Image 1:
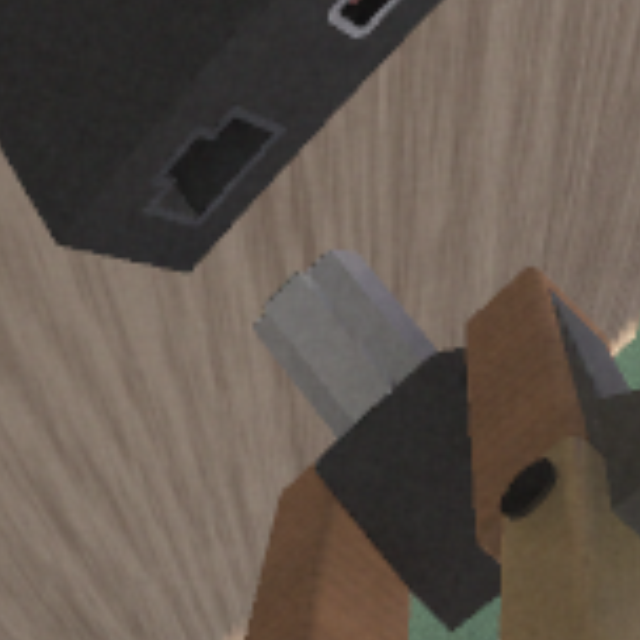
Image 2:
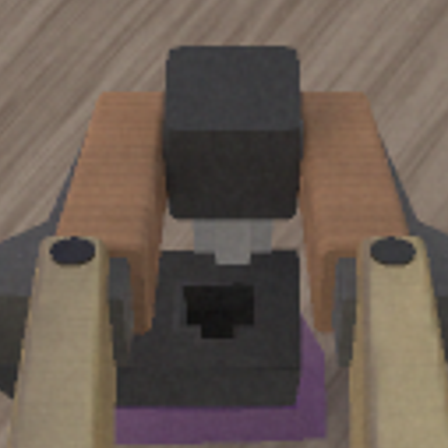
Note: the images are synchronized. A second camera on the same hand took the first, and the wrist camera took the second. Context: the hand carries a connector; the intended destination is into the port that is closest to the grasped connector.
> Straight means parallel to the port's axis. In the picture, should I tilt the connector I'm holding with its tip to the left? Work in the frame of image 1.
No
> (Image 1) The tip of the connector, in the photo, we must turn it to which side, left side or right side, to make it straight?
right
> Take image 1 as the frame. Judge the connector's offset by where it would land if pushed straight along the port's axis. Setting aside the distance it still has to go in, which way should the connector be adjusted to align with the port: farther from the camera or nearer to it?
Nearer
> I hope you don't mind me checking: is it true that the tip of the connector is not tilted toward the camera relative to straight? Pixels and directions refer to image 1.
No
